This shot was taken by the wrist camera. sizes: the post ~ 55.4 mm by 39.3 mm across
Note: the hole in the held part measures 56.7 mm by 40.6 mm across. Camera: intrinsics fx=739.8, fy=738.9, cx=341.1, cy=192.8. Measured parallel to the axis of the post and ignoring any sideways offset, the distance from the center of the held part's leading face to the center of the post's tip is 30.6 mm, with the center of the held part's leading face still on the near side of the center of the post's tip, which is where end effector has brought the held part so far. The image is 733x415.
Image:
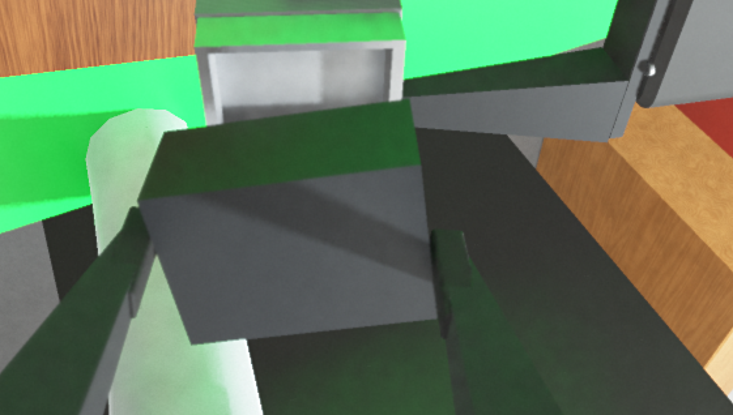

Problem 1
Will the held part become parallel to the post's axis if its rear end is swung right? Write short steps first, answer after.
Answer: Leading end at (301, 188)
20 mm back along its center line: (297, 237)
If it were straight, that would be at (303, 248)
The difference has a component of 5.6 px left
At about 4.3 px/mm, that's 5.6 / 4.3 = 1.3 mm
Its rear end leans asin(1.3 / 20) = 4° that way, so its leading end points right
=> yes
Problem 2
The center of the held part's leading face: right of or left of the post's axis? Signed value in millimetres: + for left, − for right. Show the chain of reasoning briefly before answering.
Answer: Leading end at (301, 188), post at (303, 103)
Gap along the axis ≈ 30.6 mm
Pushed straight on, it lands at (298, 113)
Its miss has a component of 5.2 px left
Scale that way ≈ 3.56 px/mm
Offset = 5.2 / 3.56 = 1.5 mm
=> 1.5
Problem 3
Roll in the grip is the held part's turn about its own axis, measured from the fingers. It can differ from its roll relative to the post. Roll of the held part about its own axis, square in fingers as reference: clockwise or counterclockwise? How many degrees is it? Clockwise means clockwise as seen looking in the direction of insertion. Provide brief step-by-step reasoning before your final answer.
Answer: Across its leading end, its midline runs from (187, 202) to (417, 174)
Square in the fingers, that would run from (183, 179) to (417, 197)
So it's rolled about 14° counterclockwise
=> counterclockwise, 14°
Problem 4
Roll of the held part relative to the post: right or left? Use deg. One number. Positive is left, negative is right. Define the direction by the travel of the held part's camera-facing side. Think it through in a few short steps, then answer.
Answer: Across its leading end, its midline runs from (187, 202) to (417, 174)
Matched to the post, that would run from (184, 188) to (418, 188)
So it's rolled about 9° left
=> 9
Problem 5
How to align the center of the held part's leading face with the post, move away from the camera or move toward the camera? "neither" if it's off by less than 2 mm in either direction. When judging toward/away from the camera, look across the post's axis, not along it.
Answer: toward
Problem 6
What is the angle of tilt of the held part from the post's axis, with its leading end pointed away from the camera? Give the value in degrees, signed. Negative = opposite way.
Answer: 10
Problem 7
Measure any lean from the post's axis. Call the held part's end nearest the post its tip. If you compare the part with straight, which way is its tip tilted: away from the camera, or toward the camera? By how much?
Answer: Away from the camera, 10 degrees
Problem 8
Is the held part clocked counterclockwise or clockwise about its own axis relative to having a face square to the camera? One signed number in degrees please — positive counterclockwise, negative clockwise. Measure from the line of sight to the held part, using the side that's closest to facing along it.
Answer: 14
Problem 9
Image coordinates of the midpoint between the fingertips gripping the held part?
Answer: (297, 230)
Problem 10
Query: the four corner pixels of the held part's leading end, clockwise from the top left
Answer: (164, 130), (409, 97), (425, 240), (208, 266)
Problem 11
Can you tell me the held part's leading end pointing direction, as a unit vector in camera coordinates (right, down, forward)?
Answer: [0.00, -0.57, 0.82]
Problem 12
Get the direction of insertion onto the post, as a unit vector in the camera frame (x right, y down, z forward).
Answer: [-0.07, -0.70, 0.71]
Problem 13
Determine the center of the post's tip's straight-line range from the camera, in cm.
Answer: 20.9 cm
